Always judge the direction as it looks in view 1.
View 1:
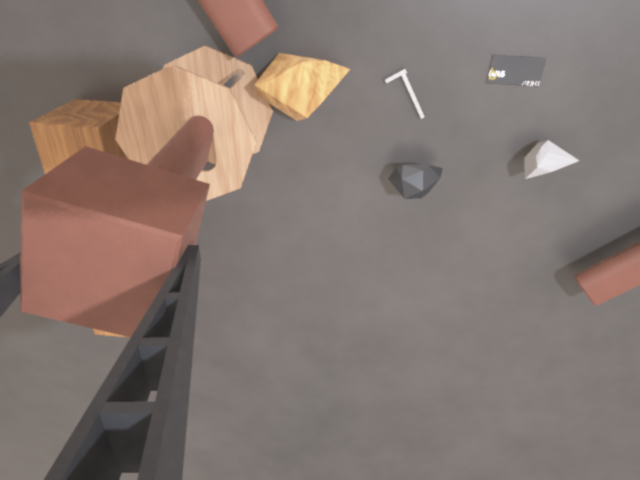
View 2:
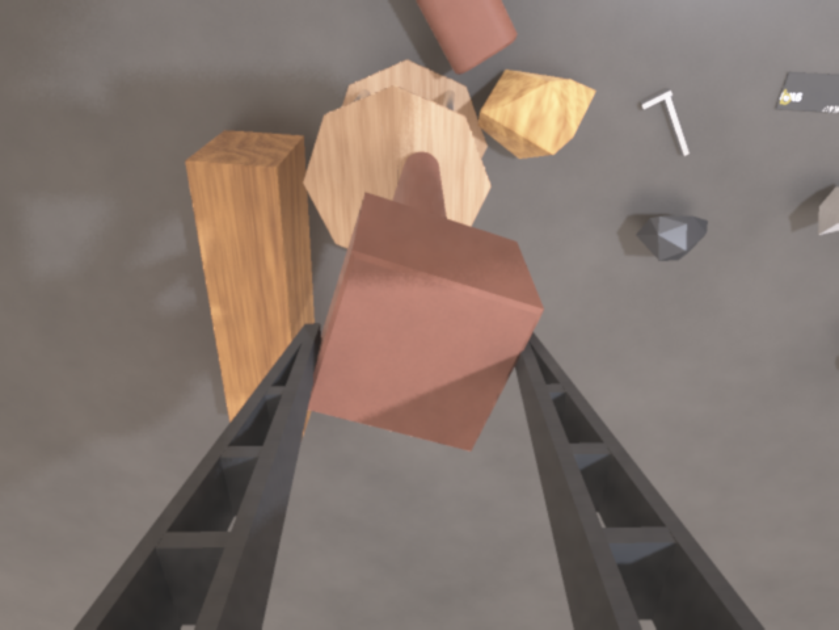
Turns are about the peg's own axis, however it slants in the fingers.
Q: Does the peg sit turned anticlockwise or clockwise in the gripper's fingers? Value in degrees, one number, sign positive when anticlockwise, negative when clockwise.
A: -19.2

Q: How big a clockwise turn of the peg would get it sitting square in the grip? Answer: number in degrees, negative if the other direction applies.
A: -19.2

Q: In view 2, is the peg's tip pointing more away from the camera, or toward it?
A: away
